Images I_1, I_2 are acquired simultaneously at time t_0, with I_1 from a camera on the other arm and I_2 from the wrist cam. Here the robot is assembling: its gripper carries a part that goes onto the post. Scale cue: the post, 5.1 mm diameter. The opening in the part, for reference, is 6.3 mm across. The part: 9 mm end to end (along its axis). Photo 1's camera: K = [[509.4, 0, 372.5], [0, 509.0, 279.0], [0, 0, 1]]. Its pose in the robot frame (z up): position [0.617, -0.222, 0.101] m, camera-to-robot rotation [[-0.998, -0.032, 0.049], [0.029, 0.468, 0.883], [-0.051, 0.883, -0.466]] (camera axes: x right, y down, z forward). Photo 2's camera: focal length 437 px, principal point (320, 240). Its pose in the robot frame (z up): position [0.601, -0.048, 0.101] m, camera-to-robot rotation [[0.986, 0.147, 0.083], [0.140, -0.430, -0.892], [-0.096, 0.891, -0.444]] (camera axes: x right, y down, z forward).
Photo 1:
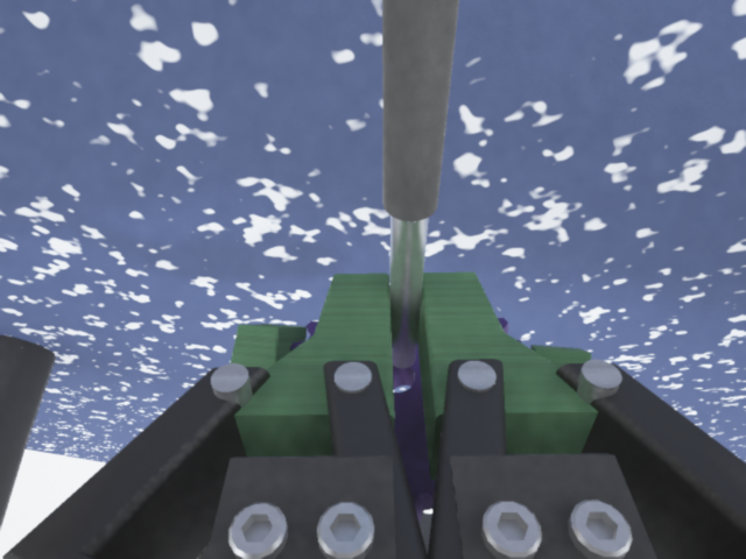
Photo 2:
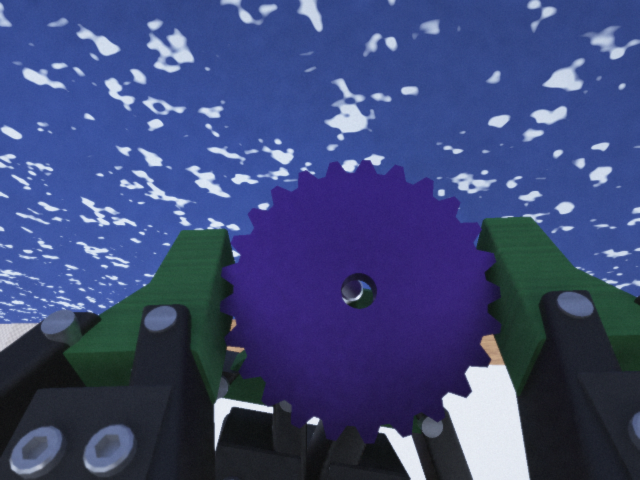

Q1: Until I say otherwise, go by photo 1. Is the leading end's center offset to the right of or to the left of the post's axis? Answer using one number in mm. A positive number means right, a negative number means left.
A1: 0

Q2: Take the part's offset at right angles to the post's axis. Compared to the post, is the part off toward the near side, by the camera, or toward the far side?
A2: Toward the near side, 2 mm.

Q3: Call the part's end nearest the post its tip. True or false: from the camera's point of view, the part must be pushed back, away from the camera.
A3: True

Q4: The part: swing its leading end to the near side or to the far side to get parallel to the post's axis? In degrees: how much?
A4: 0.9 degrees to the near side

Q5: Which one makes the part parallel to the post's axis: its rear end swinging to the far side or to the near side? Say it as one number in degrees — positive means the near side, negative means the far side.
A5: -0.9

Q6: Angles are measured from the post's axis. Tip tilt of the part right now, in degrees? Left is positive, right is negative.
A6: +8.8°
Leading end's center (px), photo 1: (398, 377)
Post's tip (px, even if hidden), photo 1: (402, 357)
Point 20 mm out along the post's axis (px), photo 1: (399, 405)
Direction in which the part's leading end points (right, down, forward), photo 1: [-0.17, -0.65, -0.74]
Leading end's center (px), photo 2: (356, 296)
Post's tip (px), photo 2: (351, 288)
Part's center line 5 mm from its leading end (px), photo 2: (358, 293)
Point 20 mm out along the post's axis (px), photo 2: (374, 271)
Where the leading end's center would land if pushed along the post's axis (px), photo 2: (352, 298)
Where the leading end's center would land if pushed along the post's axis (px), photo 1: (399, 367)
